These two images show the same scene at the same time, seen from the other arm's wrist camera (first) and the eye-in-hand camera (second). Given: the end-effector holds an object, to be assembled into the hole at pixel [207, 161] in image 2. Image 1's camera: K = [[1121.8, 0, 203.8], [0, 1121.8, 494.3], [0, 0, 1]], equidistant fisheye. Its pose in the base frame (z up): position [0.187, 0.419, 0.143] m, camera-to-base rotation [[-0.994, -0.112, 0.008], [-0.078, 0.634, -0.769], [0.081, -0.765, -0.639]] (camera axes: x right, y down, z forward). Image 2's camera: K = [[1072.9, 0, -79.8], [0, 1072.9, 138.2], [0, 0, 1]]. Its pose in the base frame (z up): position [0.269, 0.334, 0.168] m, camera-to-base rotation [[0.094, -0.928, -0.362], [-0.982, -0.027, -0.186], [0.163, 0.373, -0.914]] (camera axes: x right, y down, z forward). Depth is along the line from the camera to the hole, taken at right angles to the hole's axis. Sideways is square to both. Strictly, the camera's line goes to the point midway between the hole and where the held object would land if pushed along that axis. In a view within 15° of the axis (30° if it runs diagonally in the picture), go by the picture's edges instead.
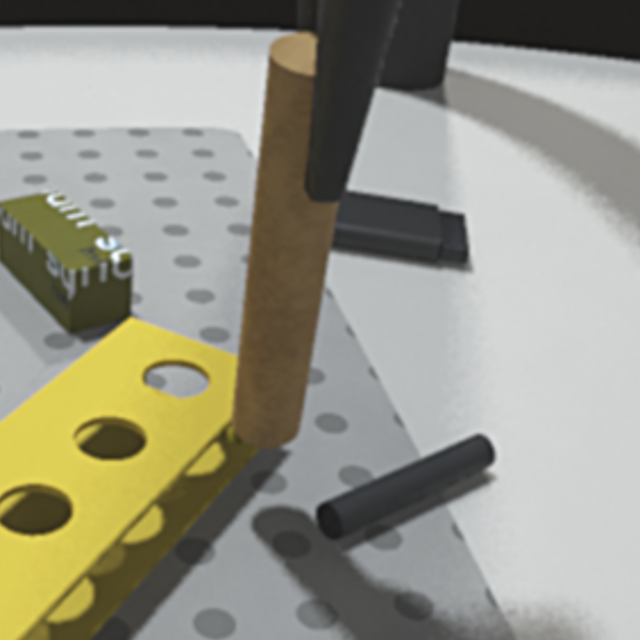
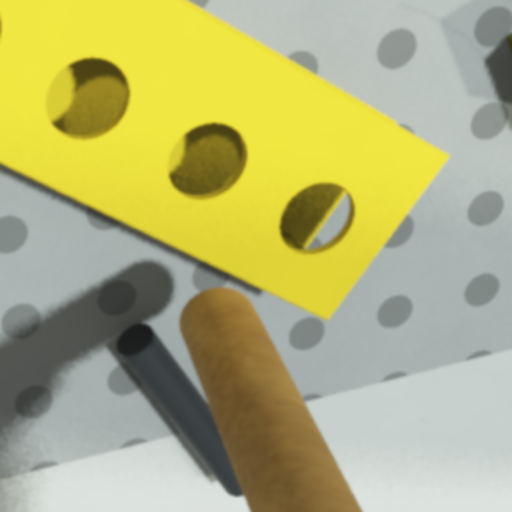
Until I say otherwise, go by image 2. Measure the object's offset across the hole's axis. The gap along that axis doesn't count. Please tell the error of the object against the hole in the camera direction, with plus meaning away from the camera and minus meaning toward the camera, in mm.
+23.8 mm

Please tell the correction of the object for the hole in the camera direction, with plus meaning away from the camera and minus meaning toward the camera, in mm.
-23.8 mm

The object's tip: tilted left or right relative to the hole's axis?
right

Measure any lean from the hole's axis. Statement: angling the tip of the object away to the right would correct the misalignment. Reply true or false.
false

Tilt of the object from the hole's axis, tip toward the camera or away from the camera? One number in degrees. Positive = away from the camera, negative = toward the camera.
+9

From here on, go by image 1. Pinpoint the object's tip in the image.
(265, 422)

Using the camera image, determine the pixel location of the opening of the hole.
(110, 438)

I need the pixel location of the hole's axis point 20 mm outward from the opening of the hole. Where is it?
(114, 346)

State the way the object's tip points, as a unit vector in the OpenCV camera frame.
[-0.05, 0.63, 0.77]

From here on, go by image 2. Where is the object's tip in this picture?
(217, 321)

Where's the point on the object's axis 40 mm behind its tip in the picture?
(286, 471)

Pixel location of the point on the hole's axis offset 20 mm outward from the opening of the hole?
(263, 215)

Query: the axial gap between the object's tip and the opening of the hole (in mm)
3.0 mm

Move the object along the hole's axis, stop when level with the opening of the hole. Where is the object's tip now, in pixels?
(210, 312)

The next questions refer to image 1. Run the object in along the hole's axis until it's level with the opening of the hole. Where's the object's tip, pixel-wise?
(264, 435)
